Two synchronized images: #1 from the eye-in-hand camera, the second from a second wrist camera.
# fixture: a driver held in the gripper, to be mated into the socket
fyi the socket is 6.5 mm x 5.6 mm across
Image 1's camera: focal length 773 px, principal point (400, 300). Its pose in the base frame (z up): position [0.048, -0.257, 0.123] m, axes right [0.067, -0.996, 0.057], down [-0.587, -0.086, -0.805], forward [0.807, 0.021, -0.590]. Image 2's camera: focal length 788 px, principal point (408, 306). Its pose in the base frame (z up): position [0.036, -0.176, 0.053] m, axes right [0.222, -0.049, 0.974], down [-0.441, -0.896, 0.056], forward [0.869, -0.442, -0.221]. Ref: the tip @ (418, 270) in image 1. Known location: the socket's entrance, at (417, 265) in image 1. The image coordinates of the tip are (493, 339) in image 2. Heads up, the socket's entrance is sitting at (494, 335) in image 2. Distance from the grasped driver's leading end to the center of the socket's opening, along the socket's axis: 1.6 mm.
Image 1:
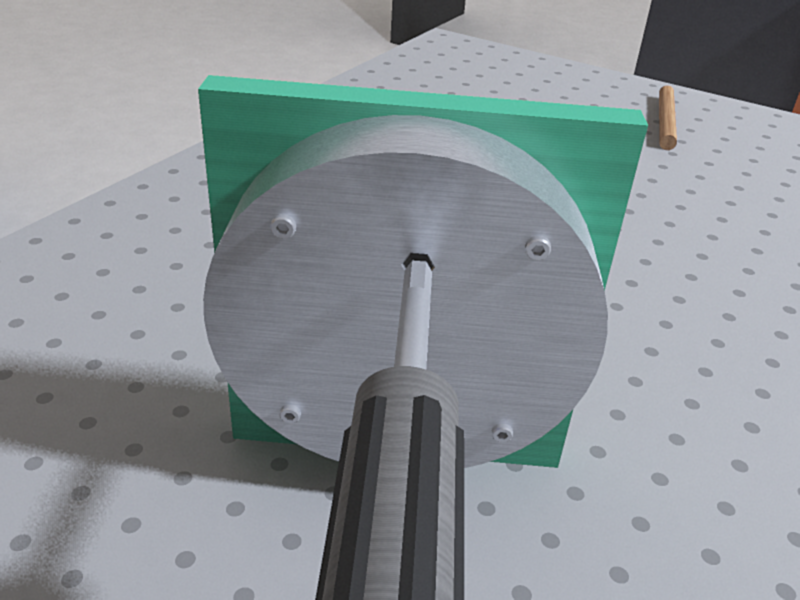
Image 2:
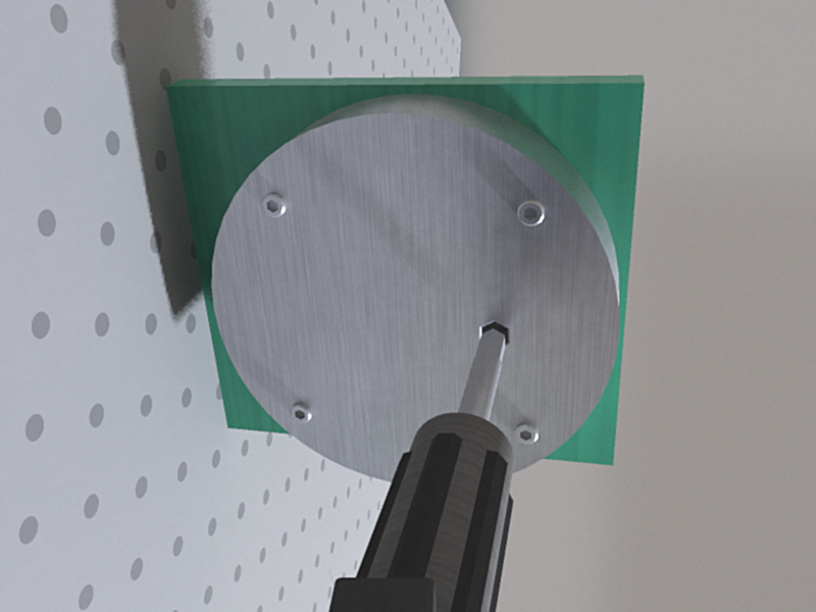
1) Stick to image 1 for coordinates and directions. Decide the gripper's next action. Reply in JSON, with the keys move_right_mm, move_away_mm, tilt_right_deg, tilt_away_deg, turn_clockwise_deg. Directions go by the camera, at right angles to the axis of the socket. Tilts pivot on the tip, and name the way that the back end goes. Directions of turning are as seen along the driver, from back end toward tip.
{"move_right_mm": -0.2, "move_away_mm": 0.0, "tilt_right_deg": 0, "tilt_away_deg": 0, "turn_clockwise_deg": 0}
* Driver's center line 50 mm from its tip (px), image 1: (403, 449)
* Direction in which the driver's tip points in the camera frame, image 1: [0.07, -0.59, 0.81]
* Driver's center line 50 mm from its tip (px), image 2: (452, 493)
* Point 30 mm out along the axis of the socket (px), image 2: (473, 414)
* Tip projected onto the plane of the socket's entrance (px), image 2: (494, 336)
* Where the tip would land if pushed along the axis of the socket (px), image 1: (418, 265)
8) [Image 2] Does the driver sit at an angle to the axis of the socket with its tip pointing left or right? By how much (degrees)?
0°
